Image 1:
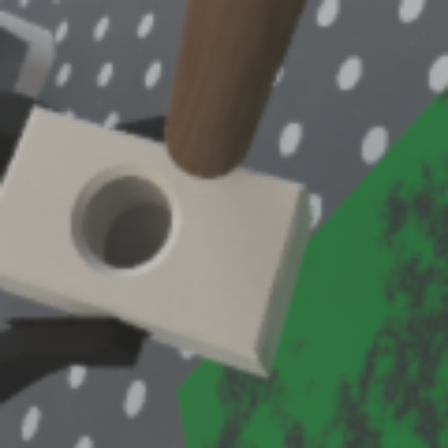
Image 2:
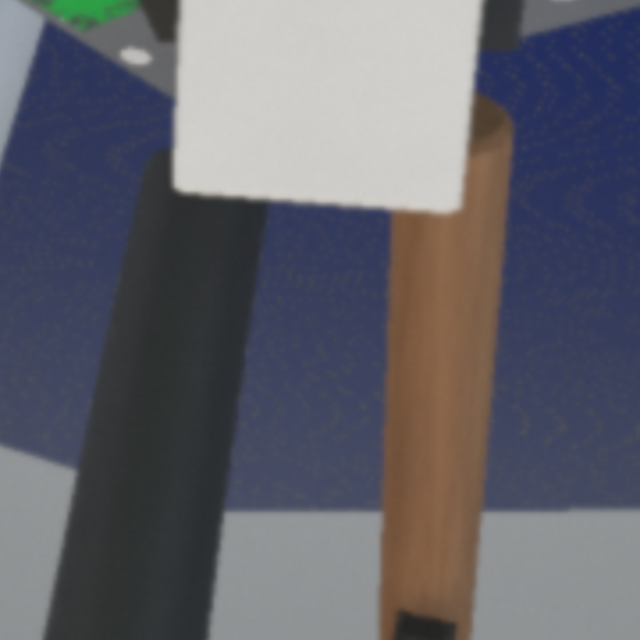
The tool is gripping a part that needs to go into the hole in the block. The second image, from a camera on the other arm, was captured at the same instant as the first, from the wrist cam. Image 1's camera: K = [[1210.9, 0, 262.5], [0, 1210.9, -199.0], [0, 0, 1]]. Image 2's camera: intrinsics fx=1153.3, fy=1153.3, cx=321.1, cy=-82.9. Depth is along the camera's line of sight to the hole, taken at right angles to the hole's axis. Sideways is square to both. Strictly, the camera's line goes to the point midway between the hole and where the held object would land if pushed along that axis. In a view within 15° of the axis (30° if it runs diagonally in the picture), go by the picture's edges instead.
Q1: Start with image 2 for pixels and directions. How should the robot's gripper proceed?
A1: Tilt the part's rear end 3 degrees left and 11 degrees closer to the camera, pivoting on its tip. Shift the part 13 mm left and 8 mm closer to the camera. Then guide it straight in.
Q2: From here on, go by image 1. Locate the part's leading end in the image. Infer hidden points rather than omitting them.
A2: [207, 137]
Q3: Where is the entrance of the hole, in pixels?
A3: [125, 219]
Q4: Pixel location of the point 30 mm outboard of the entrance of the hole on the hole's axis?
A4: [81, 157]
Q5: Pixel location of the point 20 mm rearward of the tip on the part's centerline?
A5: [220, 90]
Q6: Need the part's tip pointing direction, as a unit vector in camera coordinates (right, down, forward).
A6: [-0.12, 0.53, 0.84]
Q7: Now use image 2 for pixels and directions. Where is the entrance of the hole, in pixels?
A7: [323, 115]
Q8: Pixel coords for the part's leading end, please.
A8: [454, 113]
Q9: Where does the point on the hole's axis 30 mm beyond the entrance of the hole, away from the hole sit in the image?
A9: [303, 392]
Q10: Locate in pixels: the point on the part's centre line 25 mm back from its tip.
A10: [443, 305]
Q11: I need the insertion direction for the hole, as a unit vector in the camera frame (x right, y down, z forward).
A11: [0.07, -0.97, -0.22]
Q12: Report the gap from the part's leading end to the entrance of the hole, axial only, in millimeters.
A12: 2
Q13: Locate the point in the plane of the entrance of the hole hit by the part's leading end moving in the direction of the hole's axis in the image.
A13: [456, 96]
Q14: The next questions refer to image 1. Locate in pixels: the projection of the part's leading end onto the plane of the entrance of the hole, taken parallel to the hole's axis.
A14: [208, 141]
